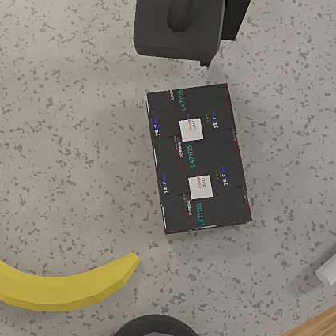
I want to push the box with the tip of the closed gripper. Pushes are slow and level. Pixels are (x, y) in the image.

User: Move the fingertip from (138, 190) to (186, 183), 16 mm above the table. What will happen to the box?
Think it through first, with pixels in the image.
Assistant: In the image, it goes mostly right.
The center of mass is at (196, 159).
The push's line passes below the center of mass.
Pushing right, below the center of mass, turns it counterclockwise.
Answer: It slides, and turns counterclockwise by about 15° (seen from above).
